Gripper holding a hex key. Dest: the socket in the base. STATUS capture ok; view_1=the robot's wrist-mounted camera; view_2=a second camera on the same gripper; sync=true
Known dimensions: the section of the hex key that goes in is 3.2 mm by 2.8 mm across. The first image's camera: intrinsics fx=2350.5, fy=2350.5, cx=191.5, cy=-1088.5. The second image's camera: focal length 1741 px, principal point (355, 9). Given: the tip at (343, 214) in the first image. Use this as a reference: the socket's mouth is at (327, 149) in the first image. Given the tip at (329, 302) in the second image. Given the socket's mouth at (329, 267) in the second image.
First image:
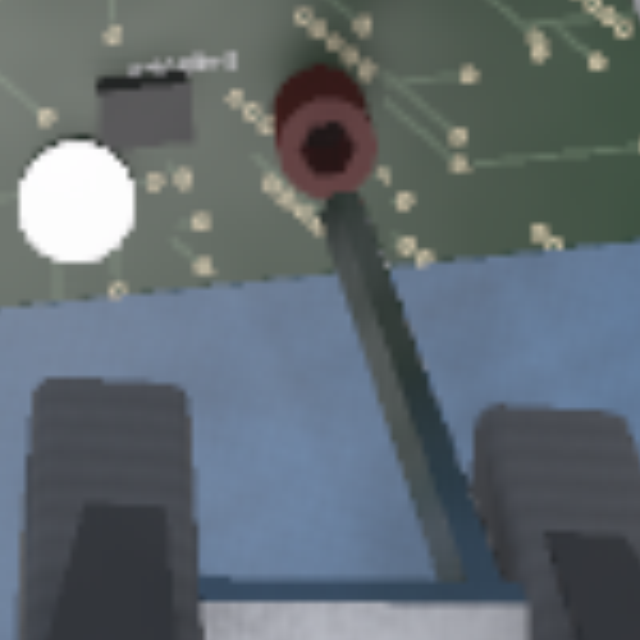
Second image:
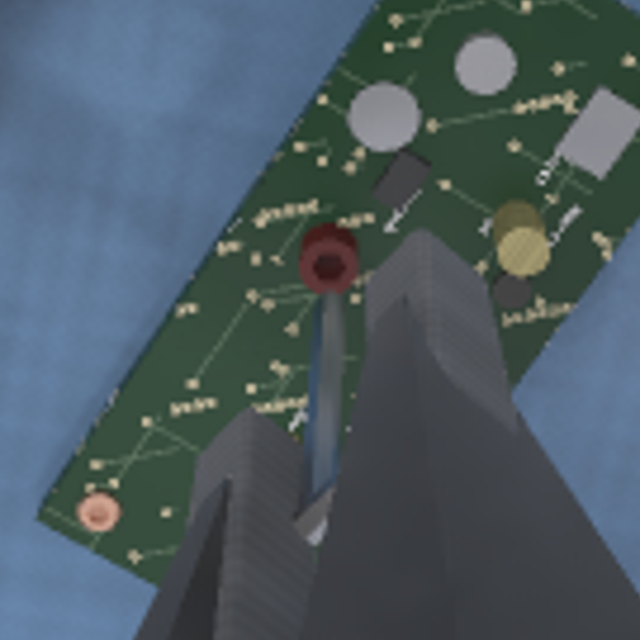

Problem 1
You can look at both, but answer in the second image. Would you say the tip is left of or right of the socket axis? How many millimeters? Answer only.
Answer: 0.2 mm right
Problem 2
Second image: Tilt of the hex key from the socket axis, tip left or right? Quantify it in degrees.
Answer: 1.1° right
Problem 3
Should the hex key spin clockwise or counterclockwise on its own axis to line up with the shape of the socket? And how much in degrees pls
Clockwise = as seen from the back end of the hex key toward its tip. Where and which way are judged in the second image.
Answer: Can't tell exactly from this view: probably between 1.0° clockwise and 29.0° counterclockwise. A closer look or another angle would help.
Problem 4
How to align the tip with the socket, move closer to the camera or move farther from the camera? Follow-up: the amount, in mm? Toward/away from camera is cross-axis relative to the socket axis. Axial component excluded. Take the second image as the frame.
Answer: 0.1 mm closer
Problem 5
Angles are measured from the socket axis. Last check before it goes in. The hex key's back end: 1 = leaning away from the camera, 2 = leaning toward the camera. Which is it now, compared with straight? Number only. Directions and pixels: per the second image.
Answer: 1
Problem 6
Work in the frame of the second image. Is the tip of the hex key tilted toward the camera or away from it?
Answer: toward
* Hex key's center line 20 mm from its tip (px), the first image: (408, 401)
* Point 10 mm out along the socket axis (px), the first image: (346, 228)
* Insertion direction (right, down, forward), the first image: [-0.06, 0.05, 1.00]
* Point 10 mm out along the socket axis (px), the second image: (328, 307)
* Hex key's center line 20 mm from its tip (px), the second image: (324, 404)
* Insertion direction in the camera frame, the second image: [-0.01, -0.26, 0.97]
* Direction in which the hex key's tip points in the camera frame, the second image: [0.01, -0.31, 0.95]
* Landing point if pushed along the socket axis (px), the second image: (330, 268)
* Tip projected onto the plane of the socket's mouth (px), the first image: (327, 146)
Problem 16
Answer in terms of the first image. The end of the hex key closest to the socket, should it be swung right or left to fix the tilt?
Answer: It should be swung right.
